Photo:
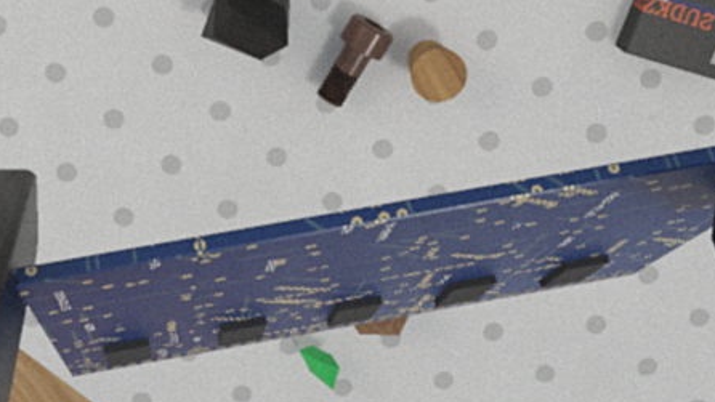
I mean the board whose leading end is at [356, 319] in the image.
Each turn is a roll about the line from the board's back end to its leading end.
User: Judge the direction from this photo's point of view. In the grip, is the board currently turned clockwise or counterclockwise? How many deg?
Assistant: 9.7° counterclockwise
